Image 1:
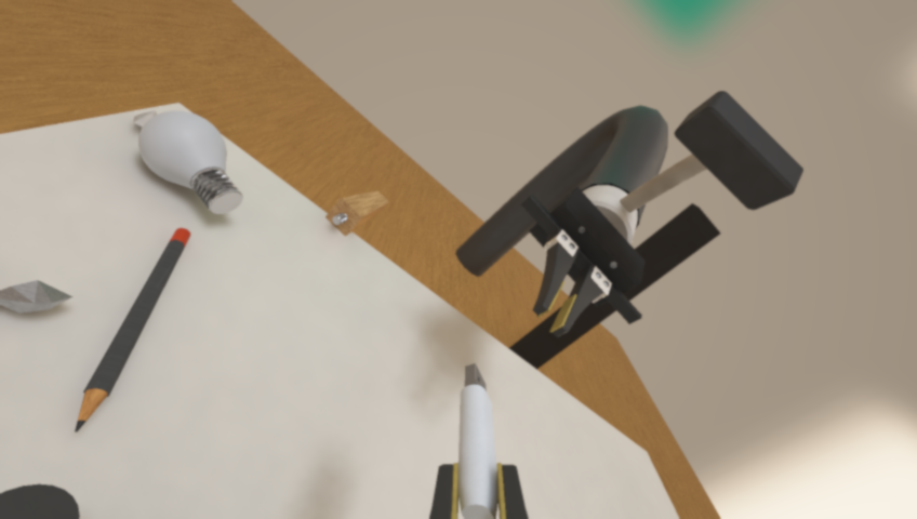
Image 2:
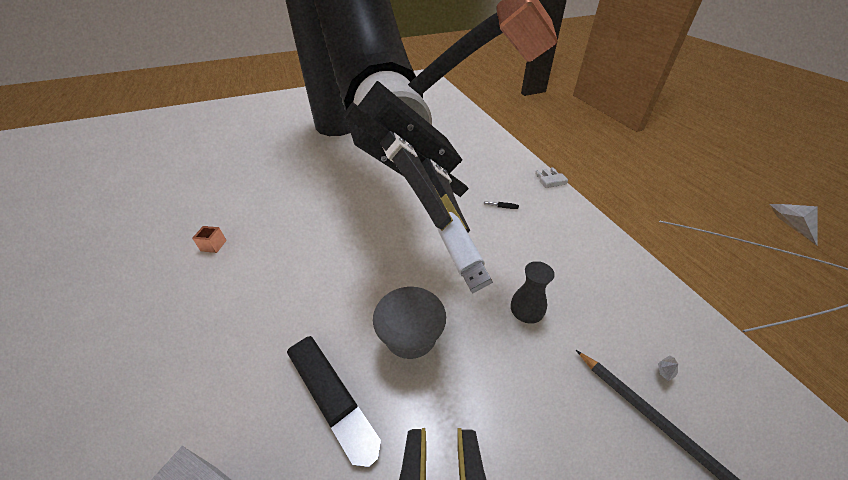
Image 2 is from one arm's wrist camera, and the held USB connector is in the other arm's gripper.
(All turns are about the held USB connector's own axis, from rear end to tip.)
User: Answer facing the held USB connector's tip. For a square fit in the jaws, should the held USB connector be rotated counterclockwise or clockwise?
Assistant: Counterclockwise
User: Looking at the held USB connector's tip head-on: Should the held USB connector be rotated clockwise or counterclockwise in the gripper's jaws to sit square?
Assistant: Counterclockwise
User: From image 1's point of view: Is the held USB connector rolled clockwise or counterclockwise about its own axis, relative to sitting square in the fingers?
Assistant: Counterclockwise
